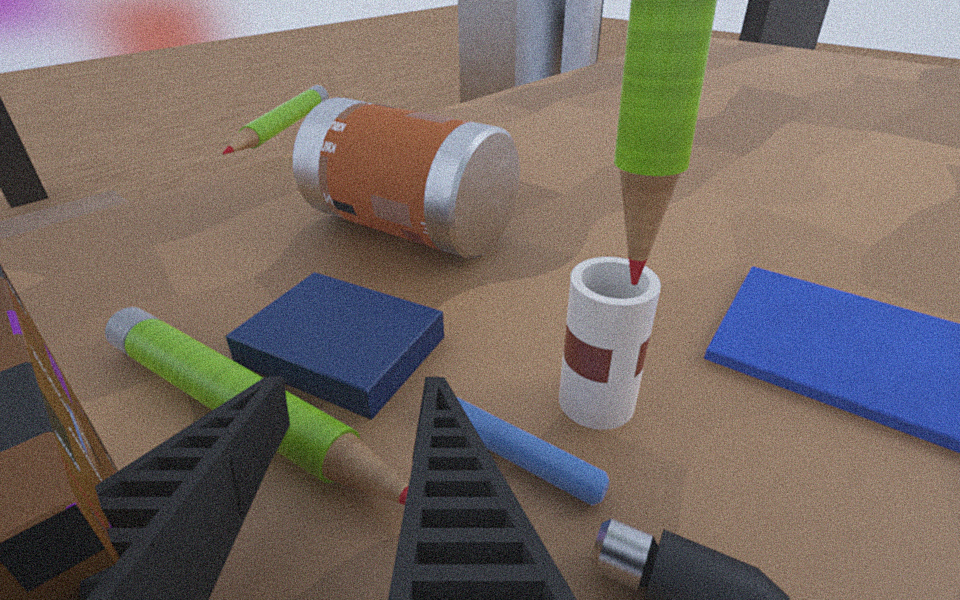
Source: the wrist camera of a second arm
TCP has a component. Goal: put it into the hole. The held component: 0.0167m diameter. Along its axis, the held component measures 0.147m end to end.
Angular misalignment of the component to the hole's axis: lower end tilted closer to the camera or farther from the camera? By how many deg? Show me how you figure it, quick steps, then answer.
If it were straight, the component would be seen about 58° from end-on
It's seen about 60° from end-on
Its top leans 60 - 58 = 2° farther from the camera, so its lower end points closer to the camera
Final answer: closer, 2°
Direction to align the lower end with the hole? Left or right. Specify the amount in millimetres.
left, 5.3 mm
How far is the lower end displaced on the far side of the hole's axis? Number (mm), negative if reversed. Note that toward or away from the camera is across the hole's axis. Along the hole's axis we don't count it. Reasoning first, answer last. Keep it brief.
Lower end at (634, 283), hole at (615, 279)
Gap along the axis ≈ 9.2 mm
Pushed straight in, it lands at (629, 311)
Its miss has a component of 29.7 px closer to the camera
Scale that way ≈ 1.96 px/mm
Offset = 29.7 / 1.96 = 15.2 mm
Final answer: -15.2
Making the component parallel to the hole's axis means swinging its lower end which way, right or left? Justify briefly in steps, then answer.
Lower end at (634, 283)
50 mm back along its center line: (661, 84)
If it were straight, that would be at (669, 87)
The difference has a component of 8.0 px left
At about 4.88 px/mm, that's 8.0 / 4.88 = 1.6 mm
Its top leans asin(1.6 / 50) = 2° that way, so its lower end points right
Final answer: left
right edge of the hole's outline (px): (650, 284)
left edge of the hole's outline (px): (581, 274)
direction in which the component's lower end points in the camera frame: [0.03, 0.86, 0.51]
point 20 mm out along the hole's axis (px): (624, 218)
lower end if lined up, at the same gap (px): (619, 252)
